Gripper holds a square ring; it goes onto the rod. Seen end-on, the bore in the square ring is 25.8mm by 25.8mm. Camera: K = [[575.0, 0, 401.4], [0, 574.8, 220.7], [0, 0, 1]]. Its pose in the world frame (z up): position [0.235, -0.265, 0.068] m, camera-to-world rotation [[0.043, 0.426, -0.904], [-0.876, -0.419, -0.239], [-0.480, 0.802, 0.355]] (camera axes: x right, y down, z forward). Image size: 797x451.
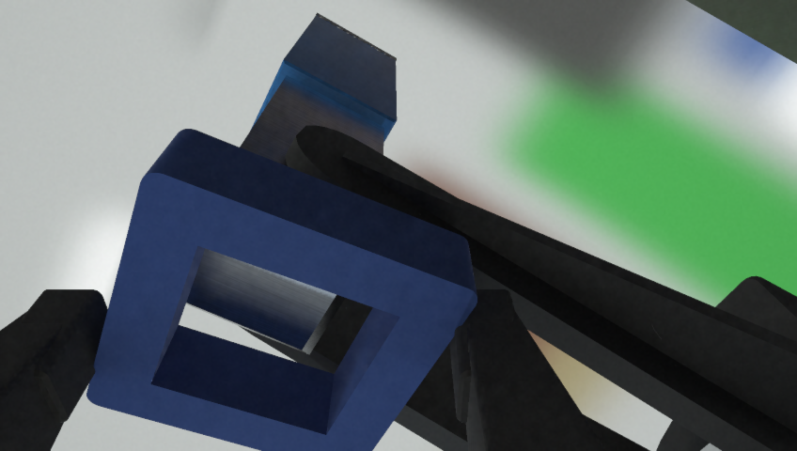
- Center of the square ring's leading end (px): [285, 293]
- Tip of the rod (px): [268, 278]
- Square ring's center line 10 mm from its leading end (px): [272, 342]
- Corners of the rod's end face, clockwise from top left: [229, 193], [361, 255], [301, 350], [179, 299]
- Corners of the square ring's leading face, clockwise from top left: [180, 122], [473, 239], [358, 414], [118, 341]
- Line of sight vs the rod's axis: 35.8°
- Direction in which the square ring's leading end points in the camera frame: [0.00, -0.54, 0.84]
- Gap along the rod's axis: 2.1 mm
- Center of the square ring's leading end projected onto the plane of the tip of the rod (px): [287, 285]
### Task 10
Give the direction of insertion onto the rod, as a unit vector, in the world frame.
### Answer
[-1.00, 0.00, -0.06]
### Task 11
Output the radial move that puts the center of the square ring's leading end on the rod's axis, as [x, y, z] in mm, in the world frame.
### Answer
[0.0, 3.1, 0.1]
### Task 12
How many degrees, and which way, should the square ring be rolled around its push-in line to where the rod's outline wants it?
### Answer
4.5° clockwise.
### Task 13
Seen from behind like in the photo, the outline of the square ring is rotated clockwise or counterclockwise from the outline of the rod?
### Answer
counterclockwise
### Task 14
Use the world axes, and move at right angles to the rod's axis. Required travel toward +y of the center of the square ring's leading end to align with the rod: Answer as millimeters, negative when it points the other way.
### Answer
3.1
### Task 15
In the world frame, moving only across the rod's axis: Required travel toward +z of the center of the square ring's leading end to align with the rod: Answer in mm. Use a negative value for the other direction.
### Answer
0.1
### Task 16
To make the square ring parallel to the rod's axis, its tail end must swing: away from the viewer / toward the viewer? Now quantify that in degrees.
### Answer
Toward, 4.7°
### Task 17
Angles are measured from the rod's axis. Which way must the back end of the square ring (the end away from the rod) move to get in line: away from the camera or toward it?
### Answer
Toward it
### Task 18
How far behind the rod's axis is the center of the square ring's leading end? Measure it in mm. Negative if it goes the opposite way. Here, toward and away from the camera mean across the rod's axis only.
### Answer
0.4
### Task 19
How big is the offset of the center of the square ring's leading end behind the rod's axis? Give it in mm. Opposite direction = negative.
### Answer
0.4
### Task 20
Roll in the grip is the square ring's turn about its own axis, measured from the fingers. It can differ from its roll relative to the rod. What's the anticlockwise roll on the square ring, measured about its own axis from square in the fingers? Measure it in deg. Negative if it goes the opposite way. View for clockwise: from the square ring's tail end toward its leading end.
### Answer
-25.2
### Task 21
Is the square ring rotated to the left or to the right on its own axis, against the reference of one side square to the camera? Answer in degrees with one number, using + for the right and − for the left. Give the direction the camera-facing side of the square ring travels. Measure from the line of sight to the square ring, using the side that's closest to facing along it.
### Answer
7.9
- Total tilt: 4.7°
